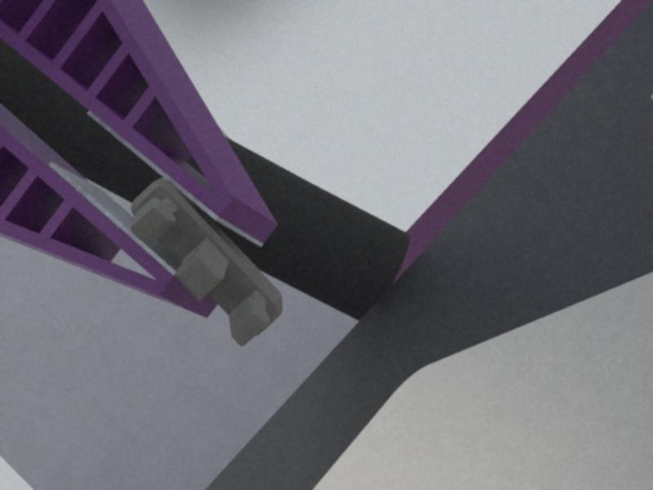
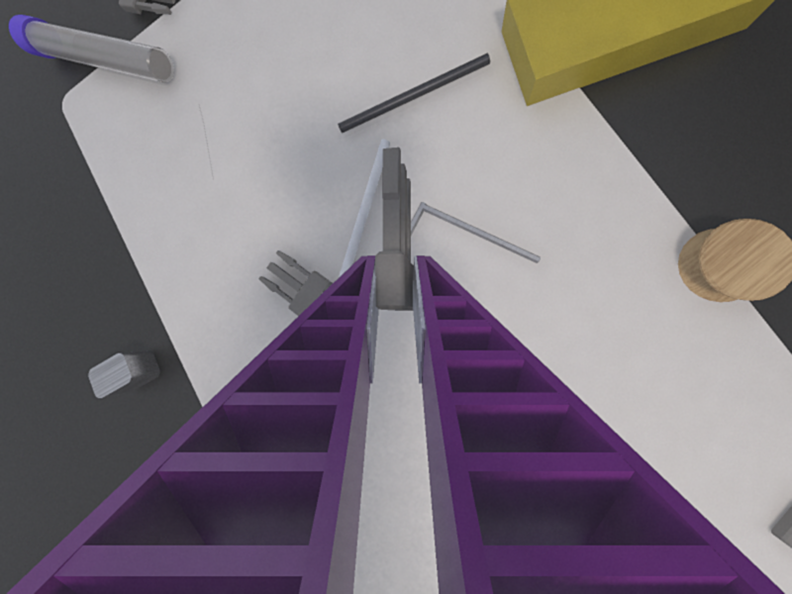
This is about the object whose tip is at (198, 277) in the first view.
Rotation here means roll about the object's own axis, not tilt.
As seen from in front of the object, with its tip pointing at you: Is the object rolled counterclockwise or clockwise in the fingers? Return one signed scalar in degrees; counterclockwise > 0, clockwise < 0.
-10
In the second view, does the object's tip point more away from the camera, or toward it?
Away
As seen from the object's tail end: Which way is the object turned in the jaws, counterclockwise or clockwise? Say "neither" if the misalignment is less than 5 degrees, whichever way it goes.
Counterclockwise
